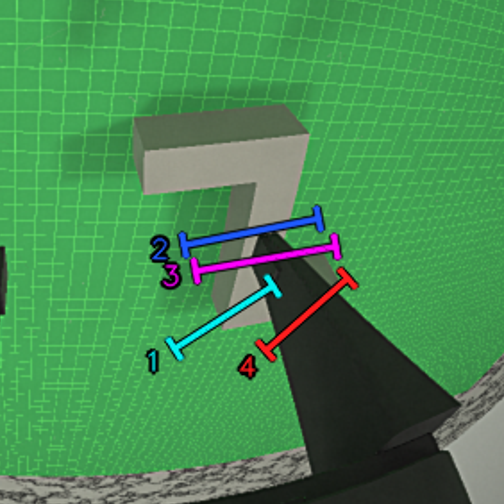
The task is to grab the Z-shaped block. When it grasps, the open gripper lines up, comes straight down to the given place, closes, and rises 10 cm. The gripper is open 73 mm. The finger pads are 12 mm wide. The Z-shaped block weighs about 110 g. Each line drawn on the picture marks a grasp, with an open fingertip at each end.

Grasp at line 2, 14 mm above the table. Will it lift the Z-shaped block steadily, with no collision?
Yes.
